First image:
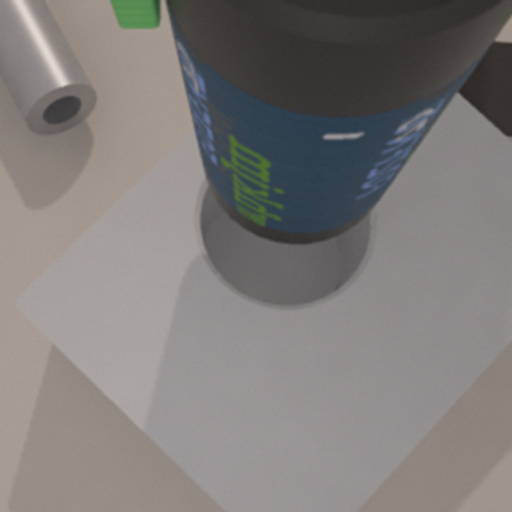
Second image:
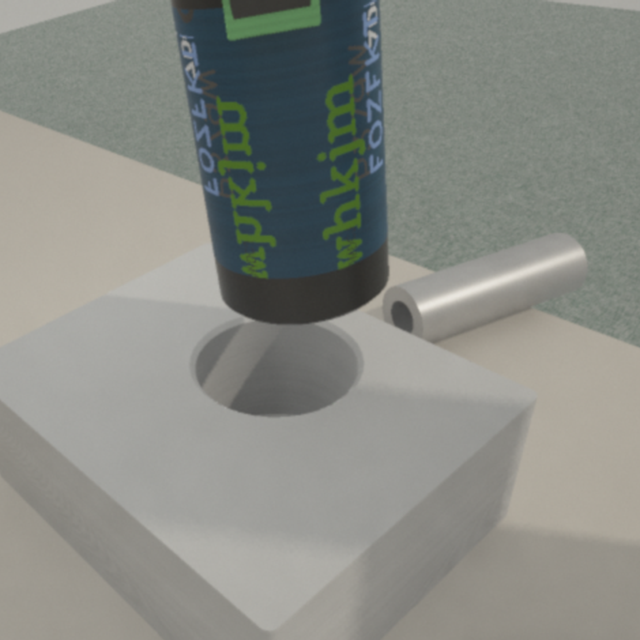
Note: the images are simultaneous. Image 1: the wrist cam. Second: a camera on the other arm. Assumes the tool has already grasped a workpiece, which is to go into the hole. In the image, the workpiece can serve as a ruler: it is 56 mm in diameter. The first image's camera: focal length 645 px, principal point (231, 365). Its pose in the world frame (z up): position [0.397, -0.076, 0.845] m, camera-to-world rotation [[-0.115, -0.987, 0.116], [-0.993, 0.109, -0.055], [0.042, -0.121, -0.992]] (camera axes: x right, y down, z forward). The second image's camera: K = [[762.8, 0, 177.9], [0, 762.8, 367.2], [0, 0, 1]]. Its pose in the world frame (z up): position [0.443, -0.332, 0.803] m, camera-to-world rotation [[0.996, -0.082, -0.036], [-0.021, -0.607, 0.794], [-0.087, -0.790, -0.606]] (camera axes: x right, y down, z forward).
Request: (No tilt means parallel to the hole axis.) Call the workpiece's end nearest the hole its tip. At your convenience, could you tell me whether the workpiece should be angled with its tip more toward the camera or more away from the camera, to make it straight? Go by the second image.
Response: Away
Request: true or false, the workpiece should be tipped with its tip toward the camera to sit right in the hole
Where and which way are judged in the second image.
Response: false
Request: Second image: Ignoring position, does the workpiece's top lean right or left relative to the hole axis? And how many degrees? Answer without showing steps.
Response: left, 6°
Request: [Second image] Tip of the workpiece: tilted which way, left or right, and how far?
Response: 6° to the right
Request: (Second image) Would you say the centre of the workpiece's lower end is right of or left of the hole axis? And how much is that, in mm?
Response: right, 10 mm
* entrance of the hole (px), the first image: (286, 219)
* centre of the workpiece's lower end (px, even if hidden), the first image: (297, 151)
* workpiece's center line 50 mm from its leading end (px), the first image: (313, 69)
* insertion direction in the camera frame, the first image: [-0.04, 0.12, 0.99]
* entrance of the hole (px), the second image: (275, 359)
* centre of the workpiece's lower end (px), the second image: (303, 285)
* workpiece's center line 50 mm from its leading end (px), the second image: (288, 138)
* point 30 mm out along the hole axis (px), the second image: (274, 289)
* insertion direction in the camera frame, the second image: [0.09, 0.79, 0.61]
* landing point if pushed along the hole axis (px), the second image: (302, 358)
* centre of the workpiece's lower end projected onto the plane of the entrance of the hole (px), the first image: (284, 192)
